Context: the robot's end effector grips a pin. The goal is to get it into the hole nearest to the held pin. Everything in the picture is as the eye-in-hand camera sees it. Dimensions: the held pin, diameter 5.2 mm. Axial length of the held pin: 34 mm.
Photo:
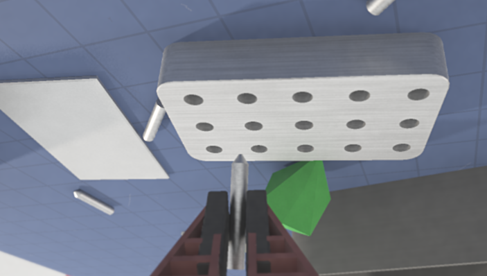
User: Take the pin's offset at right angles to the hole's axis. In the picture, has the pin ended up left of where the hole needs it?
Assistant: Yes

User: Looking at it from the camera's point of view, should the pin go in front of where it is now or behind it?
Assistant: behind

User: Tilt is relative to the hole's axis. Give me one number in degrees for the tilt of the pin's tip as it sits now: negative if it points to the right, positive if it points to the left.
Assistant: +2°

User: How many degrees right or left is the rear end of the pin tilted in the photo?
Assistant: 2° right.

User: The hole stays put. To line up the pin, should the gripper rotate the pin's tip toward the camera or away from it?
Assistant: Rotate the tip 17° away from the camera.
